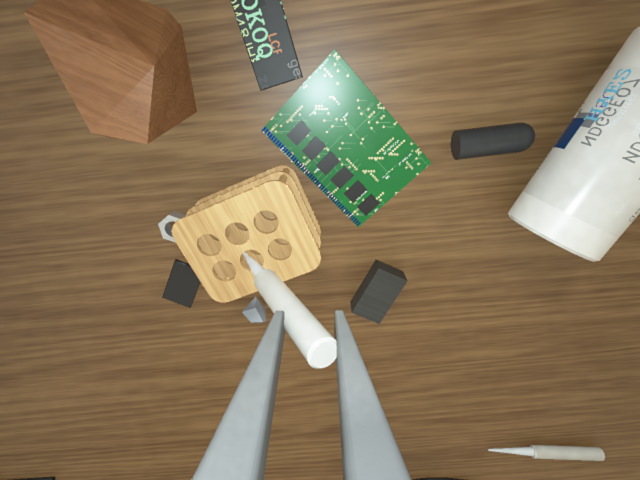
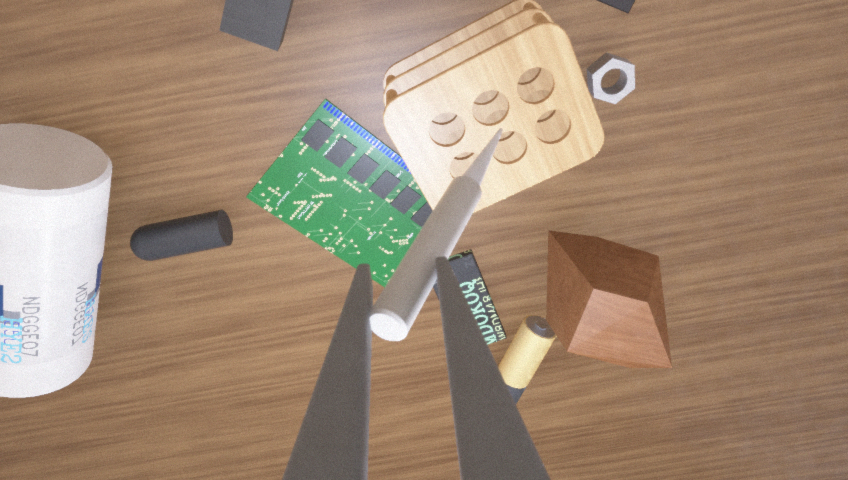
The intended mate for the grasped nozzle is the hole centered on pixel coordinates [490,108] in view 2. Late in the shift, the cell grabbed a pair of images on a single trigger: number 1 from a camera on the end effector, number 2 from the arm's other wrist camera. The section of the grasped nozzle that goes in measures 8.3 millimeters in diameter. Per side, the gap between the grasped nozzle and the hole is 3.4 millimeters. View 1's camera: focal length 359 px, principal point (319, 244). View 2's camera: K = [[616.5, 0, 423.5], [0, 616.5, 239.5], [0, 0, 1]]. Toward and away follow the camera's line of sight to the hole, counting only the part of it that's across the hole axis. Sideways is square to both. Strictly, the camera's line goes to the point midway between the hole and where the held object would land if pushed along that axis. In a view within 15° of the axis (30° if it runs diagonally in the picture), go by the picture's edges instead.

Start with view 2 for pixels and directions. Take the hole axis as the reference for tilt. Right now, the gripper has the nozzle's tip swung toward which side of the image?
Right
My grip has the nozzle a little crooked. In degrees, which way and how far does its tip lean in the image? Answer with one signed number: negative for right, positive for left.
-25.2°
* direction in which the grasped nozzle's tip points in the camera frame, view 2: [0.36, -0.60, 0.71]
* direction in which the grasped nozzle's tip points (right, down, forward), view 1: [-0.42, -0.28, 0.86]
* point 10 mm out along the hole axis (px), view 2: (494, 117)
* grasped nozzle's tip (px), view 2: (501, 129)
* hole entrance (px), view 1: (251, 260)
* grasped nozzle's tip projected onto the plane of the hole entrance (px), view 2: (499, 125)
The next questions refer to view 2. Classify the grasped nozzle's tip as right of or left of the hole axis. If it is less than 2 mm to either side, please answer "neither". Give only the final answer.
neither
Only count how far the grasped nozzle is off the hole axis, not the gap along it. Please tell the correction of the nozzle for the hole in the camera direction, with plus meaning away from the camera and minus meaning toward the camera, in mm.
-8.2 mm
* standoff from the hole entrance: 5.0 mm
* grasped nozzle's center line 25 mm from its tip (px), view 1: (254, 266)
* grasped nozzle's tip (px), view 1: (244, 253)
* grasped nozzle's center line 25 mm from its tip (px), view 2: (482, 160)
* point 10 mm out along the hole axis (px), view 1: (248, 267)
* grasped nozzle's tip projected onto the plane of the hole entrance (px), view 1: (245, 249)
